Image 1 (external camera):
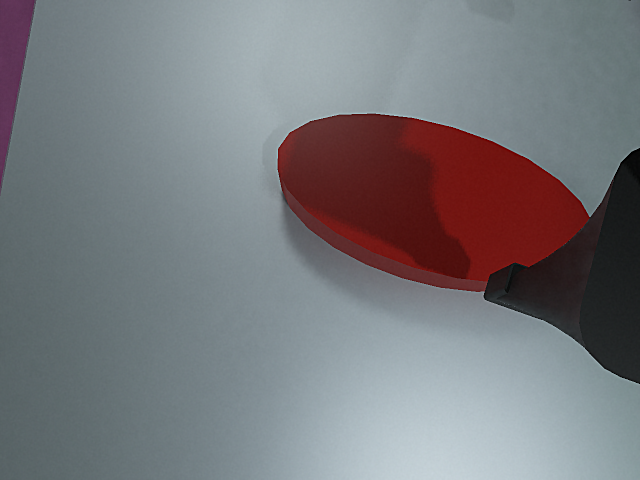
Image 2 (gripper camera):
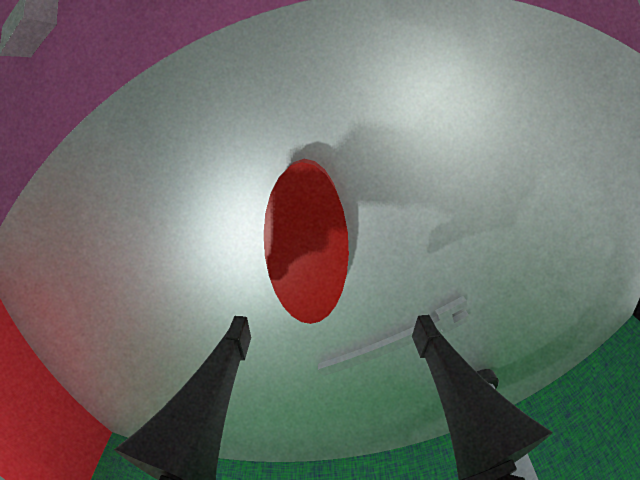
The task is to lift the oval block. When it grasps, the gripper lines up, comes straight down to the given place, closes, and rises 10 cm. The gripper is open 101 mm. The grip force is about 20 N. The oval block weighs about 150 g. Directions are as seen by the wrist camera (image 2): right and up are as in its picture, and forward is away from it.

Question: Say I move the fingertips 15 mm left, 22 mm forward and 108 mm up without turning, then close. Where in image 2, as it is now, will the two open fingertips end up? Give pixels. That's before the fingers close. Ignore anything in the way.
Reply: (237, 161) and (383, 161)

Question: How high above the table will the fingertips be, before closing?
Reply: 13 mm

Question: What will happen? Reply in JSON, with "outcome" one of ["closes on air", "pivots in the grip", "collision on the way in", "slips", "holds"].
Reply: {"outcome": "slips"}
